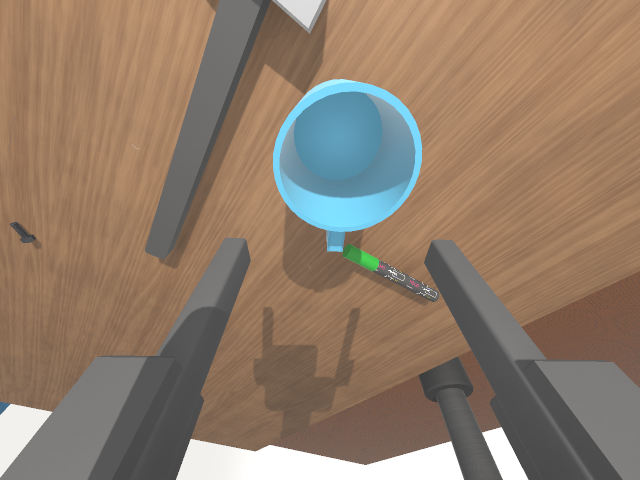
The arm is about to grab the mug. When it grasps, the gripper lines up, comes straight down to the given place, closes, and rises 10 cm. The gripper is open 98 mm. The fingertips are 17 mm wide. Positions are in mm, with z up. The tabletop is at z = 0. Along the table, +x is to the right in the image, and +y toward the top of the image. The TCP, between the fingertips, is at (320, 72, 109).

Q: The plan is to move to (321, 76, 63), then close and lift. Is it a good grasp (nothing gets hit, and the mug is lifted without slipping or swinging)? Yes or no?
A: Yes

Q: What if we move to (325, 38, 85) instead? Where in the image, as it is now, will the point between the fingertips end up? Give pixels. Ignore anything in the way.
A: (340, 265)

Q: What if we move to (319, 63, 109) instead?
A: (335, 262)
